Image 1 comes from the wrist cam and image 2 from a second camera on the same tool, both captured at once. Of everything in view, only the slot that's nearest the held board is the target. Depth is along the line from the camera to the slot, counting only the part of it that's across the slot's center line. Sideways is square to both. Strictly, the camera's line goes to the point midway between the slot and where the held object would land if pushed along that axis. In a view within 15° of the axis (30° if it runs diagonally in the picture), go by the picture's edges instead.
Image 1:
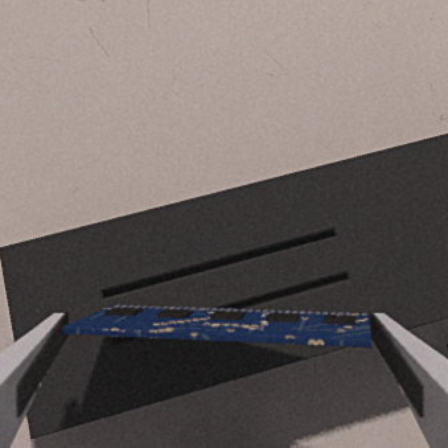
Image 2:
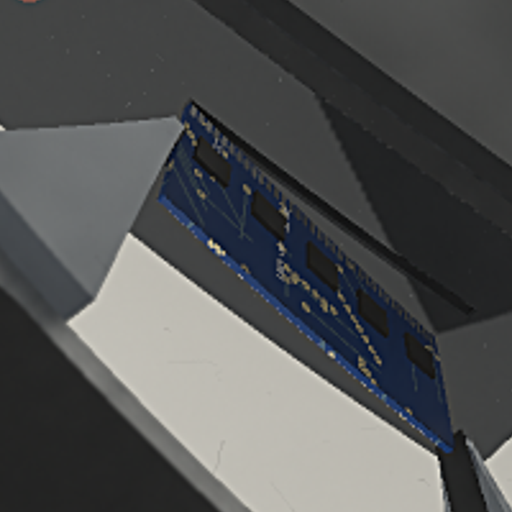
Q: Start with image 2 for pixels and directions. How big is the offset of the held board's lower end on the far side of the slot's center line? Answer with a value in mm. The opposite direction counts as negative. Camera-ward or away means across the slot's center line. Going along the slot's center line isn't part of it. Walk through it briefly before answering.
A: Leading end at [317, 232], slot at [329, 211]
Gap along the axis ≈ 10.7 mm
Pushed straight in, it lands at [329, 211]
Its miss has a component of 0.5 px towards the camera
Scale that way ≈ 4.48 px/mm
Offset = 0.5 / 4.48 = 0.1 mm
=> -0.1
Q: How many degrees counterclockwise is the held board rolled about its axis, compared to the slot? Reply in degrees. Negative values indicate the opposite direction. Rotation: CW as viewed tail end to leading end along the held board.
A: -15
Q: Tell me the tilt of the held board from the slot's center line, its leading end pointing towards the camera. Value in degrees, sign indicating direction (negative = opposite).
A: 1
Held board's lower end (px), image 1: [235, 311]
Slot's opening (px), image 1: [232, 308]
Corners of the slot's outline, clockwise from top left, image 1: [114, 337], [343, 273], [345, 280], [116, 344]
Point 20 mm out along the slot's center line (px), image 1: [238, 314]
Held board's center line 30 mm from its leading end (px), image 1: [212, 333]
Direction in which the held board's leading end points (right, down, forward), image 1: [0.21, 0.17, 0.96]
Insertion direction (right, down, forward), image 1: [-0.06, 0.26, 0.96]
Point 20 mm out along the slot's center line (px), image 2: [305, 252]
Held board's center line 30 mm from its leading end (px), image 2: [319, 327]
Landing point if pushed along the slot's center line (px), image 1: [232, 308]
